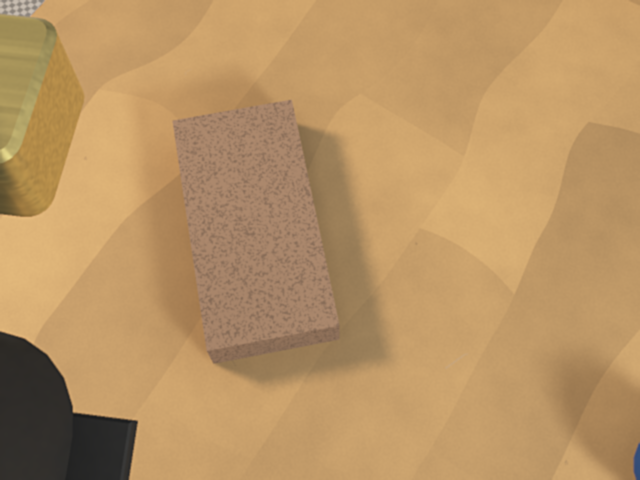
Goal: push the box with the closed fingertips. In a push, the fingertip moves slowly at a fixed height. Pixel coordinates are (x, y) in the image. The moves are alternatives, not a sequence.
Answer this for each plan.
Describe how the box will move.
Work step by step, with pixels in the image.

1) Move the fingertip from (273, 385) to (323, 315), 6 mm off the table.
Center of mass: (253, 227)
Looking along the push, its line passes 48 mm right of the center of mass.
Pushing on the right turns it counterclockwise.
Answer: It slides, and turns counterclockwise by about 15° (seen from above).

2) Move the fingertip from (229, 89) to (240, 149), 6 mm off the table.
Center of mass: (253, 227)
The line of the push goes through the center of mass.
That leaves almost no lever to turn it.
Answer: It slides along with almost no turn.
